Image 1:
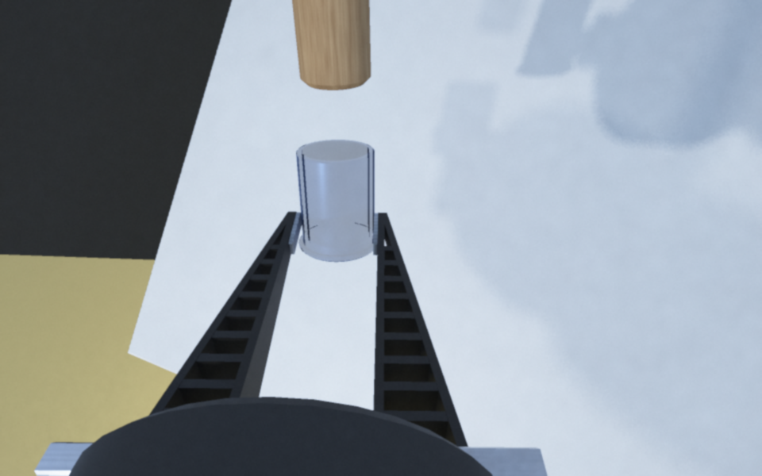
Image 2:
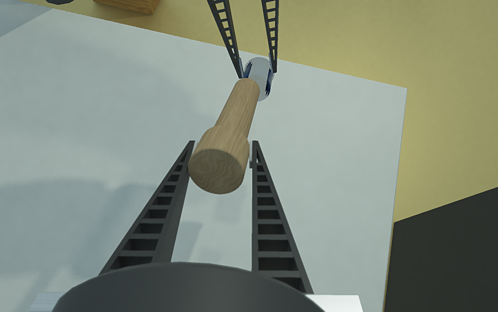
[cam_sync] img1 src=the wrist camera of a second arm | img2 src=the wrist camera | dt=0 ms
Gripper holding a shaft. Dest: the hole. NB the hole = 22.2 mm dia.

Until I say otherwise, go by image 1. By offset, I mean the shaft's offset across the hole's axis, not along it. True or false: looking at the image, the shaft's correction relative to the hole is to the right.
False
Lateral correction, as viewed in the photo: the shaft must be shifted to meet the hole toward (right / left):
Left
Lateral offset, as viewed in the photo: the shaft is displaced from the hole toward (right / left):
Right
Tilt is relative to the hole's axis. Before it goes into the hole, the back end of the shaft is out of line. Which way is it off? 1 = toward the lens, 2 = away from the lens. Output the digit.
1
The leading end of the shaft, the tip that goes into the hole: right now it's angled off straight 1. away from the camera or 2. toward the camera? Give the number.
1
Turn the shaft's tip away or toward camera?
toward
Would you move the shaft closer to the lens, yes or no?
No
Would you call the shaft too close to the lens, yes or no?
Yes
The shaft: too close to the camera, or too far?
Too close
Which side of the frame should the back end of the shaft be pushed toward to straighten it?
Right
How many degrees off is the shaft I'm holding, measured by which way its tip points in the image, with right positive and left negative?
2°
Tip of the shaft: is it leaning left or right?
Right.
